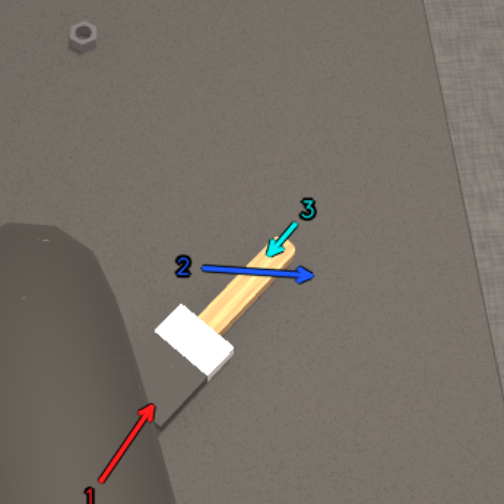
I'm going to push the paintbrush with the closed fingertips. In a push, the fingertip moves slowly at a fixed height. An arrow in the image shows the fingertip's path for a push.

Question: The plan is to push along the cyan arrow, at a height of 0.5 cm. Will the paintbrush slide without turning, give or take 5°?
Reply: Yes.
